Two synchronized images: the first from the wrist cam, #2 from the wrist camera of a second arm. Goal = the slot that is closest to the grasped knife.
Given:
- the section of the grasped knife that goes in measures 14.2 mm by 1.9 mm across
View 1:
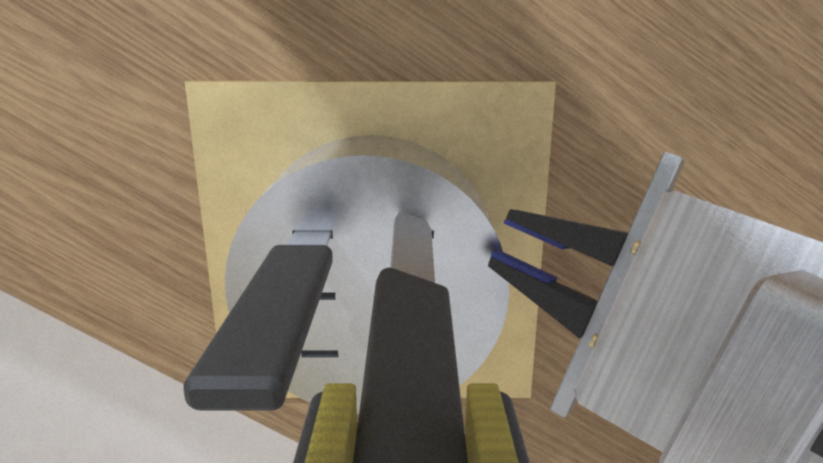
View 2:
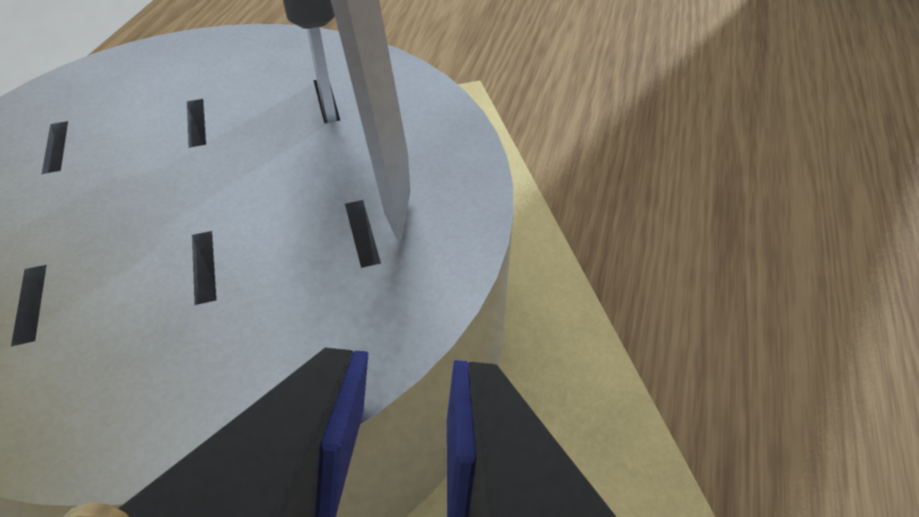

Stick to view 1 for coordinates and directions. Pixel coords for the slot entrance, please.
(413, 234)
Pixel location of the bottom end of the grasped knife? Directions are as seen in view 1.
(412, 217)
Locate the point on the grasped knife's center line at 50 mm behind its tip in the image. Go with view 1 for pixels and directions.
(412, 279)
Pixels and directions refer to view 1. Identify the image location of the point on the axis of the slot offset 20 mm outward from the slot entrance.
(414, 252)
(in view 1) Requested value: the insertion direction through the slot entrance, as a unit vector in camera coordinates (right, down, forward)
[0.00, -0.33, 0.95]
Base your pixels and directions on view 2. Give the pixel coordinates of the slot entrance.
(362, 232)
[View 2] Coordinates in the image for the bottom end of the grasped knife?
(403, 214)
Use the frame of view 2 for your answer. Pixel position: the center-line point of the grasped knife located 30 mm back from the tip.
(372, 68)
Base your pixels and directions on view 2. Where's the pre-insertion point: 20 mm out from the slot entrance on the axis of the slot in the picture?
(346, 143)
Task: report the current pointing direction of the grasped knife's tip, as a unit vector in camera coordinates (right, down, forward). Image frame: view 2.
[0.07, 0.63, 0.77]
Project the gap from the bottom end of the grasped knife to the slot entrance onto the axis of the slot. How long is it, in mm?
1.8 mm
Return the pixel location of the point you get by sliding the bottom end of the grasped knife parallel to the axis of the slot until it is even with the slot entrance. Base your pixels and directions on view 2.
(404, 221)
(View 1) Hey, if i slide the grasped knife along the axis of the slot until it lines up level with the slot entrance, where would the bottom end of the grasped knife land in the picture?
(412, 215)
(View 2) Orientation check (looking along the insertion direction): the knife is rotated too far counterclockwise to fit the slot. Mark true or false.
False
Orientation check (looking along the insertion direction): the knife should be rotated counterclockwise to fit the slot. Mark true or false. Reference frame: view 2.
True
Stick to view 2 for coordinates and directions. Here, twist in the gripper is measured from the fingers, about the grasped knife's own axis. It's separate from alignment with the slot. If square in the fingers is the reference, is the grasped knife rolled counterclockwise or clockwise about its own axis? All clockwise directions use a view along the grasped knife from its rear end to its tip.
Clockwise
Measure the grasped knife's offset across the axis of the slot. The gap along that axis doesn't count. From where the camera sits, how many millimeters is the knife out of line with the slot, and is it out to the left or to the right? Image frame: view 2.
7.6 mm, to the right
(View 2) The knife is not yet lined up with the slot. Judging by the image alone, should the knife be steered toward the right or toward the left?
Toward the left
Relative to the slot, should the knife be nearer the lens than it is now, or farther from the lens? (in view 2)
Nearer
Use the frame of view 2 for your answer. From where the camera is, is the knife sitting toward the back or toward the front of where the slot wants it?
back
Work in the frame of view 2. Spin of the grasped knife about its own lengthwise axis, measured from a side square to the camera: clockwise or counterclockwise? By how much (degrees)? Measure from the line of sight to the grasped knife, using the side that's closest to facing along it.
Clockwise, 17 degrees
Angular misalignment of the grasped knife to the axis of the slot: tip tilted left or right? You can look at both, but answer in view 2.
Right
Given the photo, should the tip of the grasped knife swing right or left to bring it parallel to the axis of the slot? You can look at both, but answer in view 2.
Left
